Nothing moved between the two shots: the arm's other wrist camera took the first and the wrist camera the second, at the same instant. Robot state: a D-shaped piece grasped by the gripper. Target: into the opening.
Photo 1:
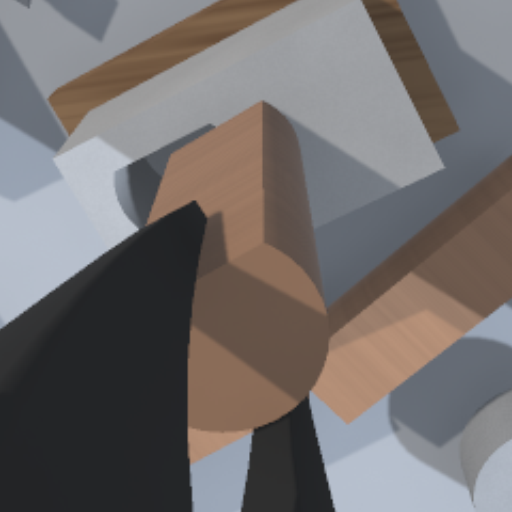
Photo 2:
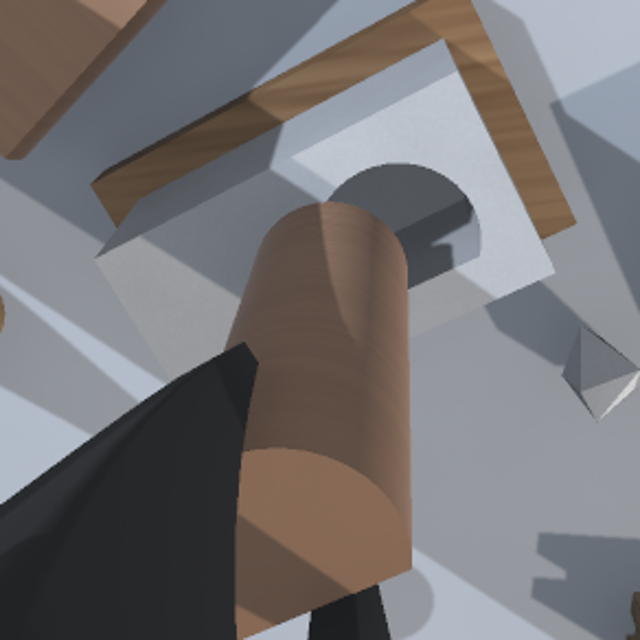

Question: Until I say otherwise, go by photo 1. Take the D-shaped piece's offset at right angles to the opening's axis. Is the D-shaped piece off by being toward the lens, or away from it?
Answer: Toward the lens, 8.9 mm.

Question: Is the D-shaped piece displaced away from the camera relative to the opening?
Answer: No
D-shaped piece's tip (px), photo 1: (235, 158)
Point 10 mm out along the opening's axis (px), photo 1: (176, 197)
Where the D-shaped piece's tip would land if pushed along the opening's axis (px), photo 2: (330, 272)
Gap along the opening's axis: 0.8 mm

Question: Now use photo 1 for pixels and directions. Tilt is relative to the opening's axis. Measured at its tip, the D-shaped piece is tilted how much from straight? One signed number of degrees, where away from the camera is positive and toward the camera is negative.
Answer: +2°
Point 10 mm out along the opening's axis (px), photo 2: (398, 261)
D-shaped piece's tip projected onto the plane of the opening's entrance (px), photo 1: (235, 157)
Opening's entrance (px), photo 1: (181, 182)
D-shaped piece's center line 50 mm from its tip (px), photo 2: (309, 404)

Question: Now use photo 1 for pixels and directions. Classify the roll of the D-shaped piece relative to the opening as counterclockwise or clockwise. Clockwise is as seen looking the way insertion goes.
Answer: Counterclockwise

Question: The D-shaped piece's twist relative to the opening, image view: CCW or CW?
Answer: CCW
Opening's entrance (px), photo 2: (397, 243)
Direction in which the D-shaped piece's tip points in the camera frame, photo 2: [0.13, -0.40, 0.91]
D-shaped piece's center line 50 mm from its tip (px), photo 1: (227, 239)
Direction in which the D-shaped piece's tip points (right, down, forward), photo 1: [0.06, -0.27, 0.96]

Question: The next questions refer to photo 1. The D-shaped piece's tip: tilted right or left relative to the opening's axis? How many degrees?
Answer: Left, 1°

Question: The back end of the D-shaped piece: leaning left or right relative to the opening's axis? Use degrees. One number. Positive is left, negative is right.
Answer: -1
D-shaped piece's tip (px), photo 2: (330, 274)

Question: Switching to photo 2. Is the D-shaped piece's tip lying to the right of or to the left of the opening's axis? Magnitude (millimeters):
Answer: Left, 12.4 mm

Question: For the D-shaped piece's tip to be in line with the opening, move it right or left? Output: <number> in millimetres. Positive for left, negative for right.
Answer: -12.4
